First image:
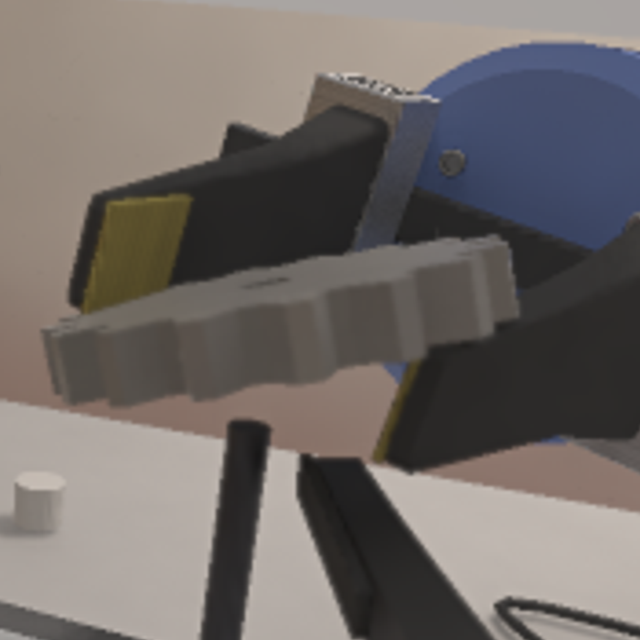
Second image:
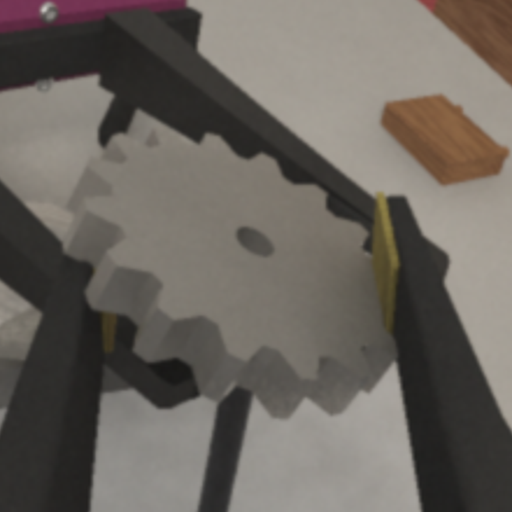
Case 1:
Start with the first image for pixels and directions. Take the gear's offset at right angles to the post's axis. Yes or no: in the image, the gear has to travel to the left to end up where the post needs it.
Yes

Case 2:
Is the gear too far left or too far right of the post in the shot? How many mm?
Right, 1.9 mm

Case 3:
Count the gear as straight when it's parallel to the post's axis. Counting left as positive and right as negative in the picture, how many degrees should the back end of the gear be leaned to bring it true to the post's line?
-18°

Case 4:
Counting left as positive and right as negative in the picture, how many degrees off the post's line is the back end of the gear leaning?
18°

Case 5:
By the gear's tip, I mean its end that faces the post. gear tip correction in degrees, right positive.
-18

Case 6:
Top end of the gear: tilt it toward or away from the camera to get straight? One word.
toward

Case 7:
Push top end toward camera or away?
toward

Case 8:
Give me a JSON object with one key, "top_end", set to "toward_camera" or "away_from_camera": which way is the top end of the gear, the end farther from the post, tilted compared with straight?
{"top_end": "away_from_camera"}

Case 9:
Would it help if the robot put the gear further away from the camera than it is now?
Yes
